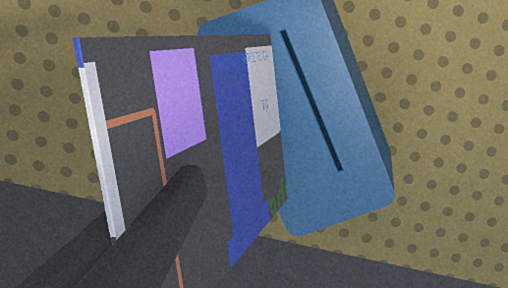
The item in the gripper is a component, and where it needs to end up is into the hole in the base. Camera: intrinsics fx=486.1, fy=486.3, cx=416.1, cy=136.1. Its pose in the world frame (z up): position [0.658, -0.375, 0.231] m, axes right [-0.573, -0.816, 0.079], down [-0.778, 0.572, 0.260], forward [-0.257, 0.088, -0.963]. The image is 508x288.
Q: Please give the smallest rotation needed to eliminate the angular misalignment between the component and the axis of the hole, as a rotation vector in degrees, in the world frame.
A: [3, -6, 0]

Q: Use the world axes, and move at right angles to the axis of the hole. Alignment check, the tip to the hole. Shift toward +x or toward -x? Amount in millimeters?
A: -x, 4.0 mm

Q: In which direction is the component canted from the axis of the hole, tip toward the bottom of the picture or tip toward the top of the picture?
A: down

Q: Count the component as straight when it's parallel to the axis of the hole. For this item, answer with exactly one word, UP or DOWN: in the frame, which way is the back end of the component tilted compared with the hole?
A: UP

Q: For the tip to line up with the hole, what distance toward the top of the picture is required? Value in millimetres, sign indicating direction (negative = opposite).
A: 1.1

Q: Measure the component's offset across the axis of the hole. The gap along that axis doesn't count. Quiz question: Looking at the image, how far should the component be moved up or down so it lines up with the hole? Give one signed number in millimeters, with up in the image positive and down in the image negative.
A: +1.1 mm

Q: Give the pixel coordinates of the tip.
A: (278, 119)

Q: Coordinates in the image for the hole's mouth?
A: (312, 103)

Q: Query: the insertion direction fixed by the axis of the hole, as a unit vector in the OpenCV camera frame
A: [-0.08, -0.26, 0.96]

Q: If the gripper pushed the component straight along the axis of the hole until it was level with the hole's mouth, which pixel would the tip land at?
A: (289, 106)

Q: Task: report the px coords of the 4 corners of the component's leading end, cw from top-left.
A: (268, 38), (271, 38), (287, 194), (284, 194)

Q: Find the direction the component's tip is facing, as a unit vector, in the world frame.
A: [-0.10, -0.05, -0.99]

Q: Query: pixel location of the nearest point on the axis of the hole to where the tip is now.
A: (304, 115)

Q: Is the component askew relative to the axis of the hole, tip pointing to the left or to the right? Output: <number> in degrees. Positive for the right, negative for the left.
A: 5.5

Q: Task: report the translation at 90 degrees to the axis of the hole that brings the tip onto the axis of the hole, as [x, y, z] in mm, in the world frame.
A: [-4.0, -7.5, 0.0]

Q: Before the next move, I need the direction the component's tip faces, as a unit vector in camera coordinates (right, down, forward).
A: [0.02, -0.21, 0.98]

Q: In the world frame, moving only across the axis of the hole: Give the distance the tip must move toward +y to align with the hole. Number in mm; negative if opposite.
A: -7.5

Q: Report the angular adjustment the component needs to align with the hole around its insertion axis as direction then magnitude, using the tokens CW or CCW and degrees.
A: CCW 16.6

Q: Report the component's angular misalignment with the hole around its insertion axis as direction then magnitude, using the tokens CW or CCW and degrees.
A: CW 16.6

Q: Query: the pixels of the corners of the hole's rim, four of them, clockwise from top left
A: (280, 33), (285, 31), (341, 168), (337, 170)
